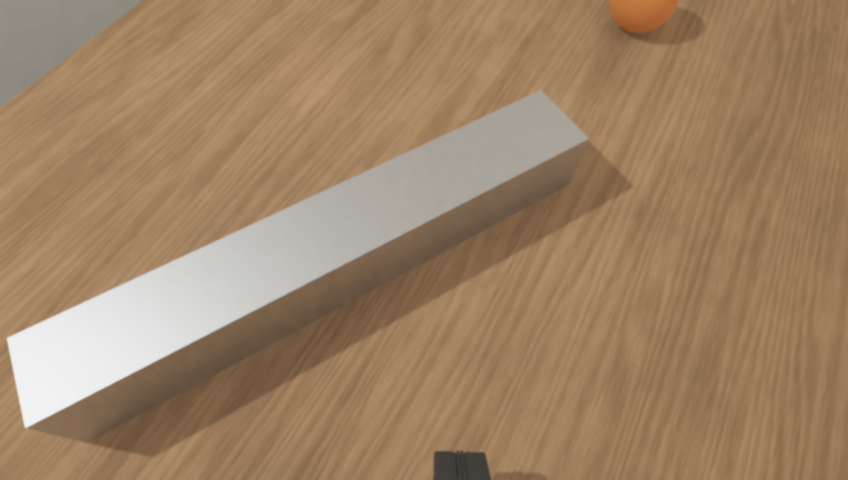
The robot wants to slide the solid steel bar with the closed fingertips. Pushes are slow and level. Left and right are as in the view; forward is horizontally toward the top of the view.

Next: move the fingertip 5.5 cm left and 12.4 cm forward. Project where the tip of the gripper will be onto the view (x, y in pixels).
(310, 136)

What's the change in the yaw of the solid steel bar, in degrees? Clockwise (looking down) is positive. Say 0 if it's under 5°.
-33

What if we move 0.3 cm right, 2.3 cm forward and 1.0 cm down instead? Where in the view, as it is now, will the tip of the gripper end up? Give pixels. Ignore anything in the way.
(463, 400)

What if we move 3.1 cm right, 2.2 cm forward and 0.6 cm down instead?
(554, 401)

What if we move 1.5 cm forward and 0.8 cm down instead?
(455, 424)
